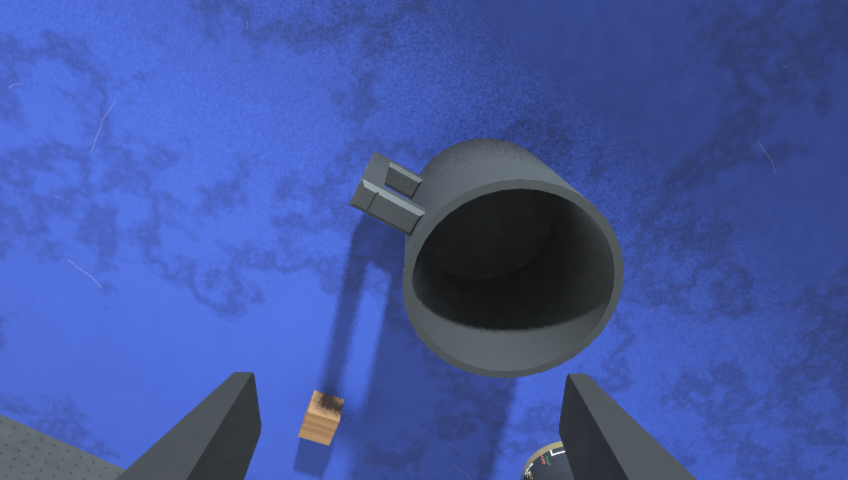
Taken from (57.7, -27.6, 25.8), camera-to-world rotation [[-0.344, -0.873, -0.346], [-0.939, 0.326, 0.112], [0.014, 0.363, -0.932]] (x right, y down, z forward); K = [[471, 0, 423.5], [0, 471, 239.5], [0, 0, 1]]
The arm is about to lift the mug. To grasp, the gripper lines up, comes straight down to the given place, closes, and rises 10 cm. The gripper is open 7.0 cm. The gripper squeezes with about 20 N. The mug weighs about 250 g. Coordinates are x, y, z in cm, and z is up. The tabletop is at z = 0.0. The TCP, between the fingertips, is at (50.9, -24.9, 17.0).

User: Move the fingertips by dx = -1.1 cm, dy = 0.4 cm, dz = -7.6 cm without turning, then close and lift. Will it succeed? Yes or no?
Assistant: No

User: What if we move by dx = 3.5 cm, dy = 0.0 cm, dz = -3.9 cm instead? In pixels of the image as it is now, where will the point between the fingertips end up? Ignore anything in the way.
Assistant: (368, 213)

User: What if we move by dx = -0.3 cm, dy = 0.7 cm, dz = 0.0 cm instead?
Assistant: (387, 418)
